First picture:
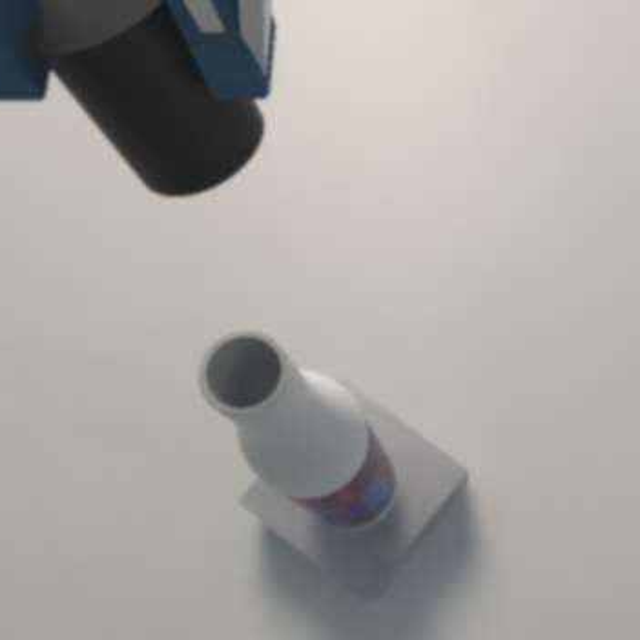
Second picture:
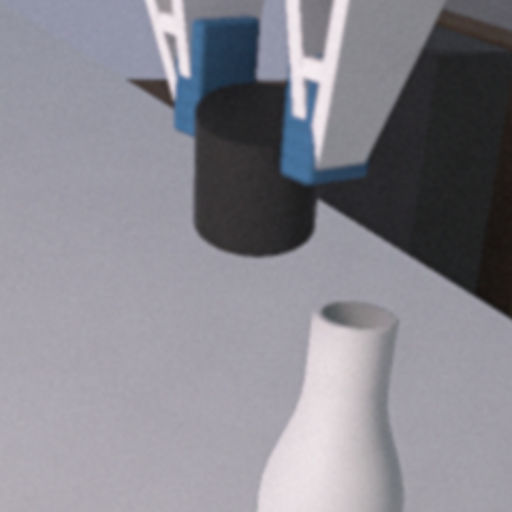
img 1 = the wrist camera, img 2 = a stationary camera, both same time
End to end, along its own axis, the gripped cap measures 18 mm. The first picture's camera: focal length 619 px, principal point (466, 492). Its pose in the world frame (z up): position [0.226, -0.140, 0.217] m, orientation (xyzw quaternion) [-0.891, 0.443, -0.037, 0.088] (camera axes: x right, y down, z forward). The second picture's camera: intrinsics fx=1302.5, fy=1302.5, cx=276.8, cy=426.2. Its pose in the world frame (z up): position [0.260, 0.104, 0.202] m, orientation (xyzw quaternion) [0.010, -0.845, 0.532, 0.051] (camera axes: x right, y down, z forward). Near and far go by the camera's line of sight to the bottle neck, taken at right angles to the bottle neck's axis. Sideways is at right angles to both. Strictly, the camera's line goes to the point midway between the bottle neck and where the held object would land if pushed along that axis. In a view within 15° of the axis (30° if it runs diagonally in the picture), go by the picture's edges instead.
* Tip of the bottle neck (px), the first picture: (243, 371)
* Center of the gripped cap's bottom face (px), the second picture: (254, 223)
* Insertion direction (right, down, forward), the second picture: [-0.10, 0.90, 0.43]
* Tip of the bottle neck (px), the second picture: (356, 315)
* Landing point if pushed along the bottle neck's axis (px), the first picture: (252, 232)
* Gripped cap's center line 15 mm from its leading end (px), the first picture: (119, 22)
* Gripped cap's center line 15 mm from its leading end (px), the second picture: (259, 130)
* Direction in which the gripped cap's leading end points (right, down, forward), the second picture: [-0.06, 0.74, 0.67]
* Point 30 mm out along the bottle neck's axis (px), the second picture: (380, 129)

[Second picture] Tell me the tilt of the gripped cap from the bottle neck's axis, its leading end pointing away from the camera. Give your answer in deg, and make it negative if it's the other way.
17

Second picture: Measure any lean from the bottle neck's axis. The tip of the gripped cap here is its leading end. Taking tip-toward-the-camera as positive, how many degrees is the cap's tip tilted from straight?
-17 degrees
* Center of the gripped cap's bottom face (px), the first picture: (202, 147)
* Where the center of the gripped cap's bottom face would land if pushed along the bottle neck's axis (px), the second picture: (243, 339)

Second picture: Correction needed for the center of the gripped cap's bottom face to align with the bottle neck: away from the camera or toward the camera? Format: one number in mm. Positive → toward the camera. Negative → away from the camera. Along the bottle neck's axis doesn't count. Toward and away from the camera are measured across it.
-15.9

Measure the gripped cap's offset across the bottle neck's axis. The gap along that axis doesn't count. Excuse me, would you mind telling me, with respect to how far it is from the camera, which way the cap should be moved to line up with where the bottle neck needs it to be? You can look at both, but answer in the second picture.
Farther from the camera
